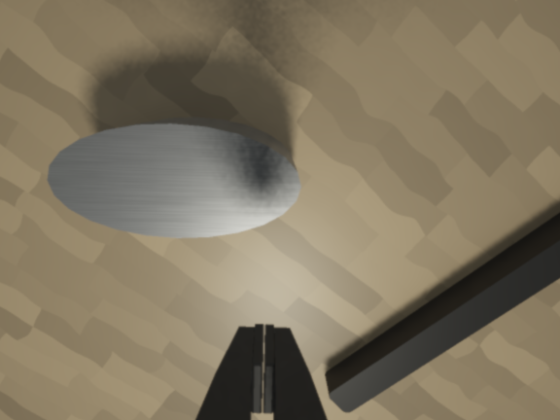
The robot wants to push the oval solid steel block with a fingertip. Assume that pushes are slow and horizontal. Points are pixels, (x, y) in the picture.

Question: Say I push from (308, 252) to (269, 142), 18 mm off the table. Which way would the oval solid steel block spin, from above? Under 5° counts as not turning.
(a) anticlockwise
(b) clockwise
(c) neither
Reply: a
